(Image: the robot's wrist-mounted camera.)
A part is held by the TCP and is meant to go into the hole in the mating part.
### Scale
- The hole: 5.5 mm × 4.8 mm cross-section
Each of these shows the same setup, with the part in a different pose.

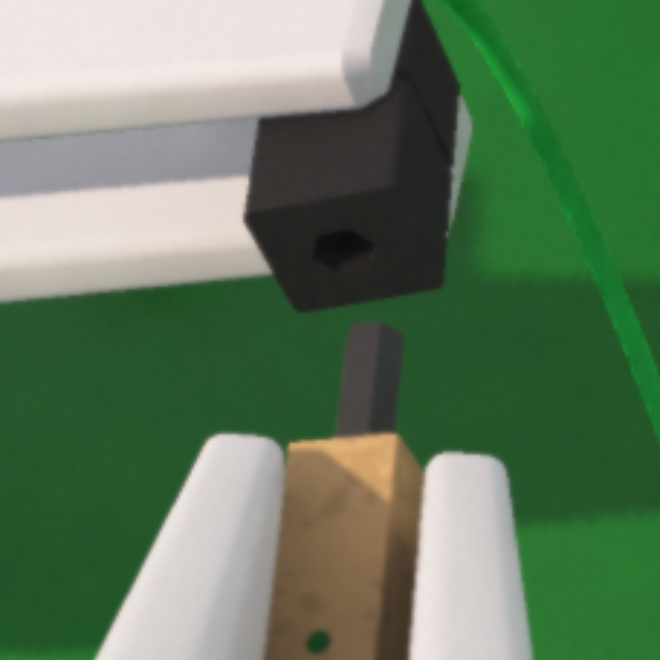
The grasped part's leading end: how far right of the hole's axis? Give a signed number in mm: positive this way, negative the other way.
+3.1
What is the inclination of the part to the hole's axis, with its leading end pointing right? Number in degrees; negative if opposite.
0

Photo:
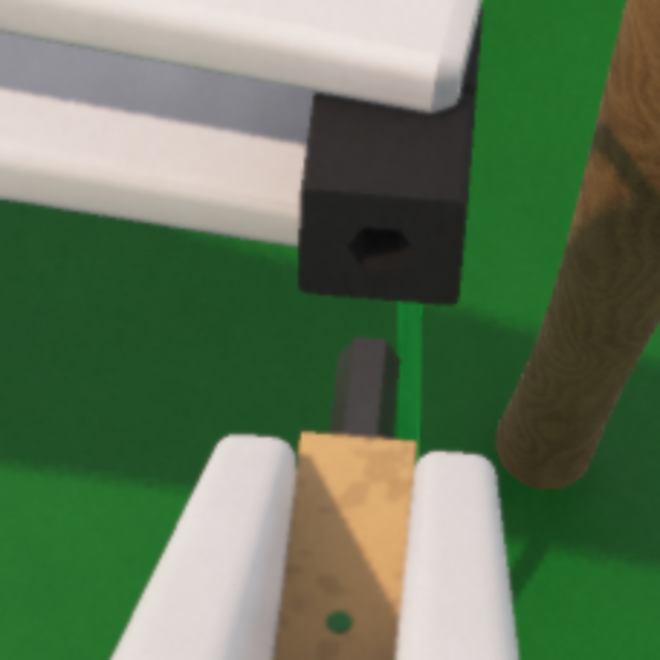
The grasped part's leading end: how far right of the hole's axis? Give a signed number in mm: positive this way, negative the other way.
0.0
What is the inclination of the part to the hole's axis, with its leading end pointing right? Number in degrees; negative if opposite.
0

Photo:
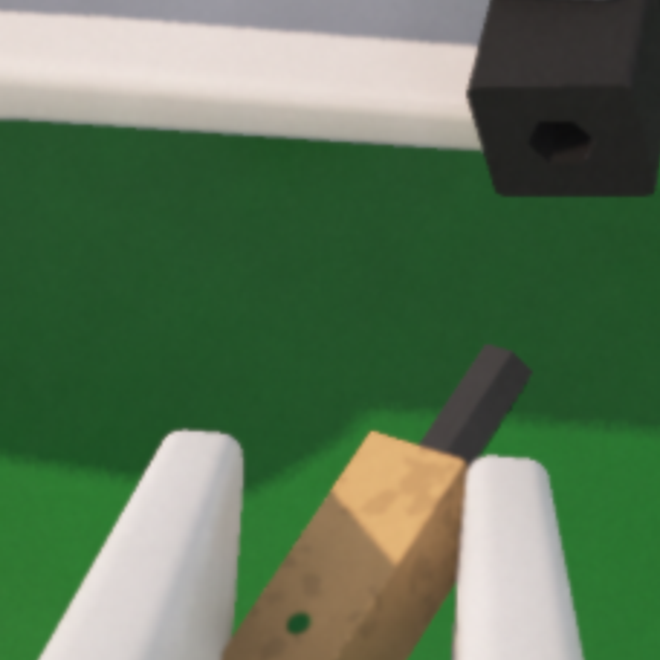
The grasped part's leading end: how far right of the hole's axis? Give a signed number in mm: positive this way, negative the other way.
-0.4
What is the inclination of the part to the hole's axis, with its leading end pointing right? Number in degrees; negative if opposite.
+18

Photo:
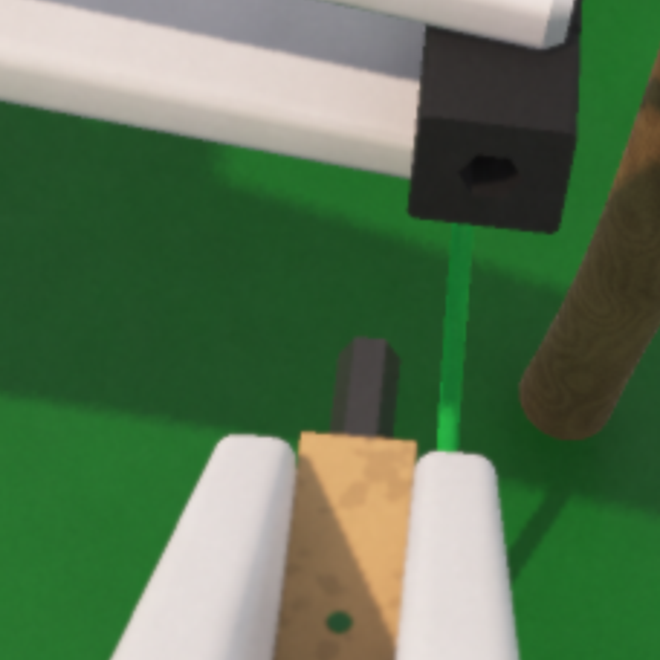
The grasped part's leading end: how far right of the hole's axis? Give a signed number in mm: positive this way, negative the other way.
-8.4
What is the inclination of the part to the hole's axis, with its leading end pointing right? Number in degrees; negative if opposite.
0

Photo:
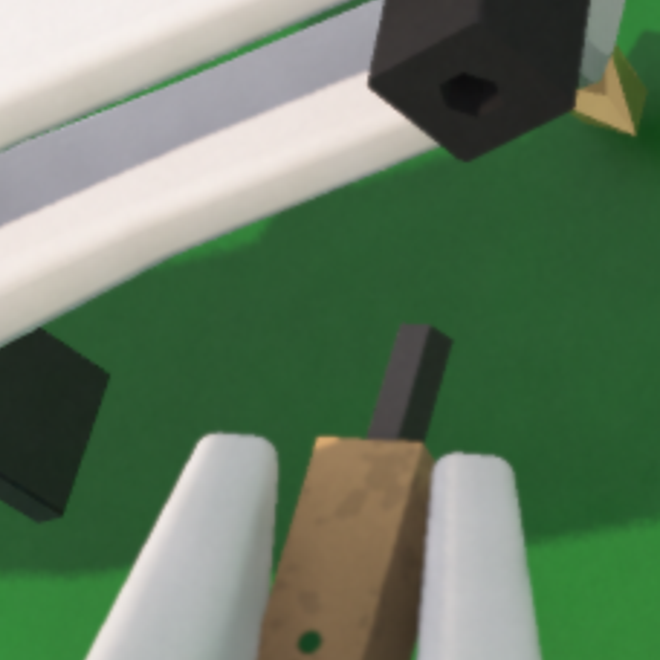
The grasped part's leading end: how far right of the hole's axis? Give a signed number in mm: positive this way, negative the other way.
-0.2
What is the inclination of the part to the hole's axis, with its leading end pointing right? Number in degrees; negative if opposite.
+5

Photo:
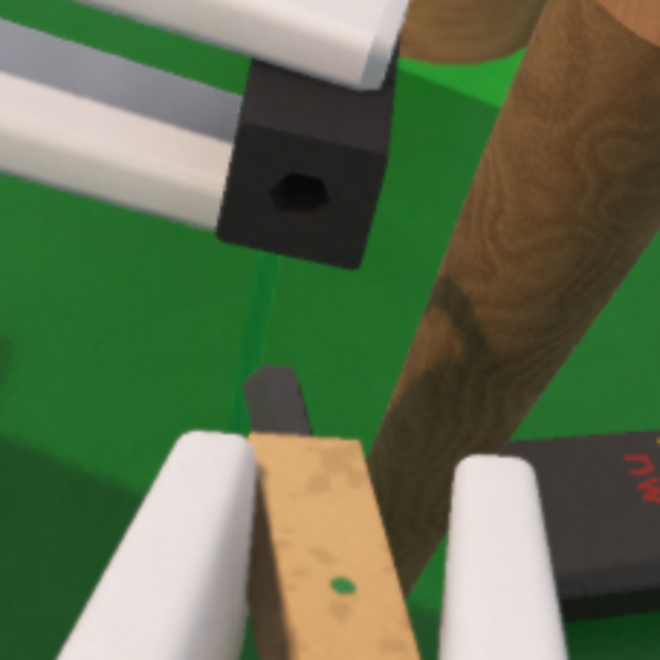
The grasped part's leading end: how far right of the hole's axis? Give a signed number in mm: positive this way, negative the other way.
0.0
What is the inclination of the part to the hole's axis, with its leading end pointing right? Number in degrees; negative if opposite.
-14
